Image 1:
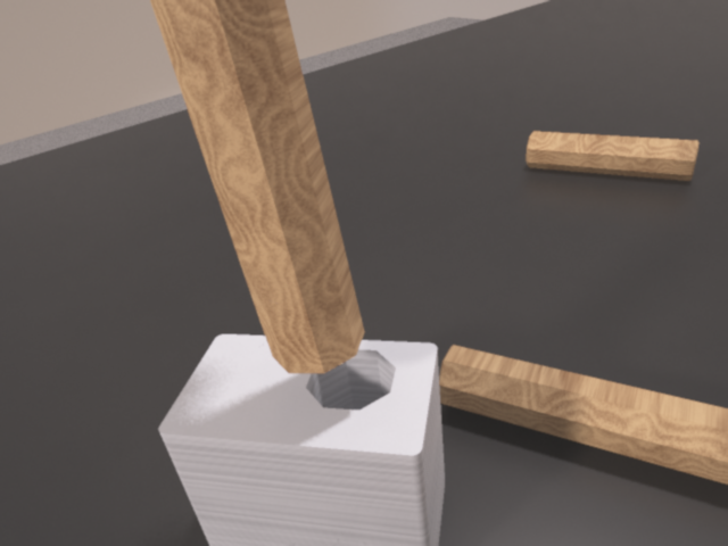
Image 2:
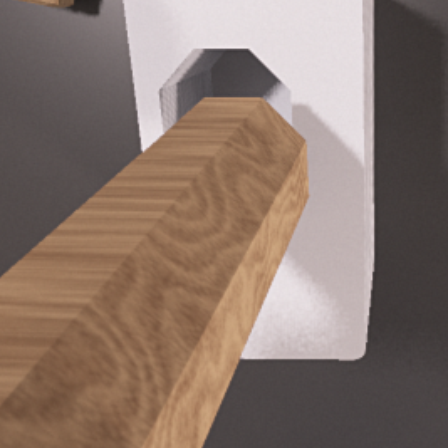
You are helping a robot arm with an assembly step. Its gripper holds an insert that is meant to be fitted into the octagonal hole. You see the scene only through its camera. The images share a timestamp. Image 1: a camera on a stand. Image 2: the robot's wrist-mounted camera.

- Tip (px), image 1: [319, 347]
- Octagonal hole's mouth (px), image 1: [351, 377]
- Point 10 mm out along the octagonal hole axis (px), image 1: [347, 355]
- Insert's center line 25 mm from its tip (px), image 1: [300, 279]
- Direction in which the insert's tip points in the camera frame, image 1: [0.19, 0.85, 0.49]
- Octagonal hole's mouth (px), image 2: [226, 119]
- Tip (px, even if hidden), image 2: [241, 166]
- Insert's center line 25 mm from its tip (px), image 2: [212, 206]
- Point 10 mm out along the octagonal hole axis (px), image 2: [217, 126]
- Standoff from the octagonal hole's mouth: 18 mm
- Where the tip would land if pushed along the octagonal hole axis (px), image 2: [255, 150]
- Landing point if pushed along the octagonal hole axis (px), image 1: [327, 388]
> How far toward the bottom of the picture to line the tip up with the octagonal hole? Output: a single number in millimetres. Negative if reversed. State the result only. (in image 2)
-7
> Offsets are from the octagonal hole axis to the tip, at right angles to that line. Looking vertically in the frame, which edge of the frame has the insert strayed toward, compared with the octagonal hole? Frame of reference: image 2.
The bottom edge
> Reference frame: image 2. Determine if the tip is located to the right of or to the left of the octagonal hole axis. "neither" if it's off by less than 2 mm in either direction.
Right
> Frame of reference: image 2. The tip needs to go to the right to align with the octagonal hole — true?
No
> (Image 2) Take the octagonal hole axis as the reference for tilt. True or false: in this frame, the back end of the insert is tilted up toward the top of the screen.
False
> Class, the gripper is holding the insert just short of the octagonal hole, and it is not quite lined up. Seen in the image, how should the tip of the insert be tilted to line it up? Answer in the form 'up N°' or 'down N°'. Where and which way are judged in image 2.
down 5°
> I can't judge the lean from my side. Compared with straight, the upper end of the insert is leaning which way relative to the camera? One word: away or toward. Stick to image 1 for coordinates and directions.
away
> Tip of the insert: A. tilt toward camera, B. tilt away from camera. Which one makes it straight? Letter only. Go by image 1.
B
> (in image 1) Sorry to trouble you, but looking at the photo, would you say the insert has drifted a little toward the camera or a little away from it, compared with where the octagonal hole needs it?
toward
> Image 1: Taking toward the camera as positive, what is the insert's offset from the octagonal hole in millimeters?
3 mm
